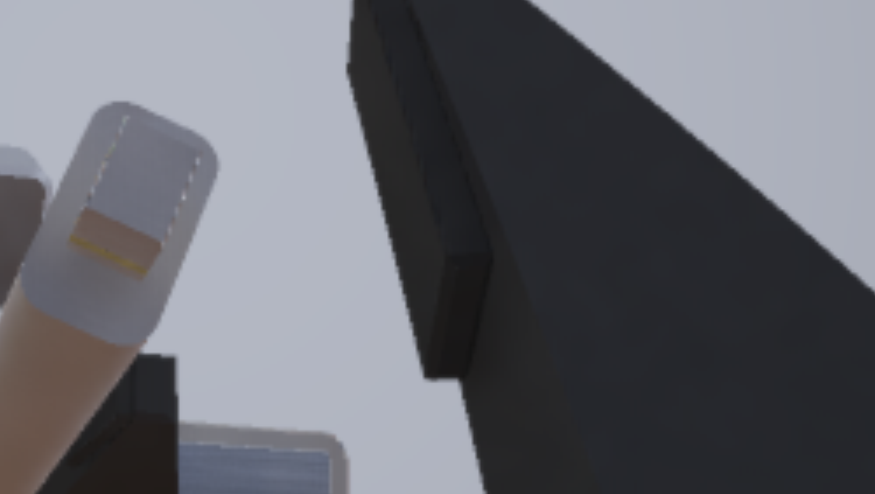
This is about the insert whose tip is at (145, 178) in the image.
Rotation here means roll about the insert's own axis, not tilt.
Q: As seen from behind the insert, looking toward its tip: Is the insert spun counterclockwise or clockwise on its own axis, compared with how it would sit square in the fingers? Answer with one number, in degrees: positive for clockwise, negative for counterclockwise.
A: -21
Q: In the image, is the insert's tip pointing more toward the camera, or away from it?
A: toward
